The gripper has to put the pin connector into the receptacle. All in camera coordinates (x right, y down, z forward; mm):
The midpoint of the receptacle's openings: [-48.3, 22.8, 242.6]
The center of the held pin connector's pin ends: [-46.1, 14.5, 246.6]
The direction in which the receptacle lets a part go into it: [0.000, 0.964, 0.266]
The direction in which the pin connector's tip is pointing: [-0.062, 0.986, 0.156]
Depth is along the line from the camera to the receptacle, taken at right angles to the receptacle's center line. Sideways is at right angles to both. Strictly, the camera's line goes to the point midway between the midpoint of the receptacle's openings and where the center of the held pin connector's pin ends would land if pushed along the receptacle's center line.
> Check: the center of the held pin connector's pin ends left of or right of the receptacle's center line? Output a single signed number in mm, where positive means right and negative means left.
3.4

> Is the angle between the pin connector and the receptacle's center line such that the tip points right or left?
Left

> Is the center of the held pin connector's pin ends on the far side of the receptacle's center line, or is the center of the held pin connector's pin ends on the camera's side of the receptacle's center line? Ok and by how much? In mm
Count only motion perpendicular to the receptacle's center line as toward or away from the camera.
Far side, 5.5 mm

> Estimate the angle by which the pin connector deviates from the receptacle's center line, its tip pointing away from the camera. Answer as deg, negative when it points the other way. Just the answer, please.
-5.6
